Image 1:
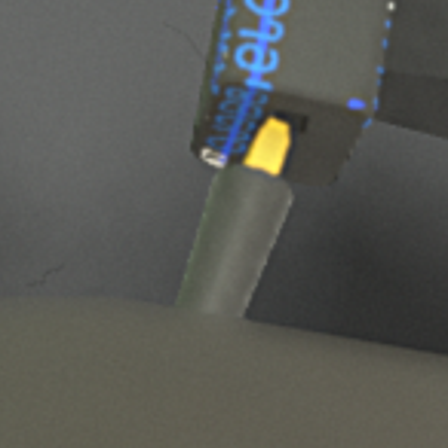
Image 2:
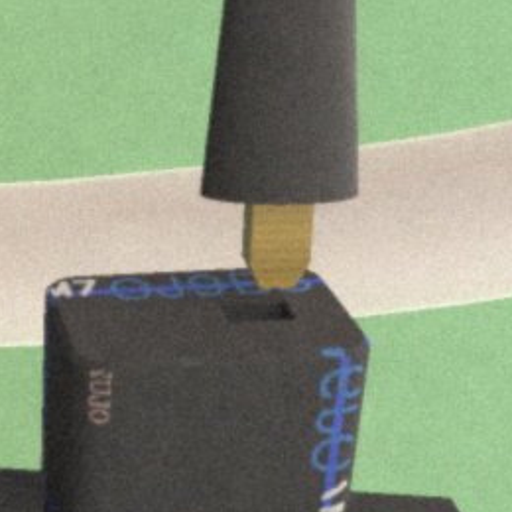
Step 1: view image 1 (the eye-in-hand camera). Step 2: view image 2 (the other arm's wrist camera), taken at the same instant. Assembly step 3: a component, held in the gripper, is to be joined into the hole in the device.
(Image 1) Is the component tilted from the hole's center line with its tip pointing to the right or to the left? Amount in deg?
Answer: 9° right

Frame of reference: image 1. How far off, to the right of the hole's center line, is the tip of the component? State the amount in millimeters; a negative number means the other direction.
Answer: -0.9

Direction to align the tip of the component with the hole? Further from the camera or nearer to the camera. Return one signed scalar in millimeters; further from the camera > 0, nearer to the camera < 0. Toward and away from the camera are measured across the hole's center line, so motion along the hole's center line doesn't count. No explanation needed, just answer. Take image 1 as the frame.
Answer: +1.5

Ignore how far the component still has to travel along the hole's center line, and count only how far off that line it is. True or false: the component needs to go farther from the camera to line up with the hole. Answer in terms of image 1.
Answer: True
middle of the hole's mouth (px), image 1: [288, 123]
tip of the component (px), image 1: [275, 126]
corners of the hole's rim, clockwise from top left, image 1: [276, 110], [309, 117], [300, 136], [267, 129]
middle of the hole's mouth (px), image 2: [255, 310]
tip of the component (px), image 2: [274, 284]
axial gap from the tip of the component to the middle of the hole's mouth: 1.1 mm
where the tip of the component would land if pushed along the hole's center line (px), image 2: [272, 301]
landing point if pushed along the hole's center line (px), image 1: [278, 113]

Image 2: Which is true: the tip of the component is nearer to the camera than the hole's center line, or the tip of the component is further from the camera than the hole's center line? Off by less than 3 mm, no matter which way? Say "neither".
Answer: neither

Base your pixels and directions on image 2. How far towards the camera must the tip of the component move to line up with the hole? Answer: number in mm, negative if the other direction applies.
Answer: +1.5

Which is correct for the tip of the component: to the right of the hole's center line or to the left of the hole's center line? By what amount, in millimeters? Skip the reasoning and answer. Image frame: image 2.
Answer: 1.0 mm right

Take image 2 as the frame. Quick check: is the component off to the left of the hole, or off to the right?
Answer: It's off to the right.
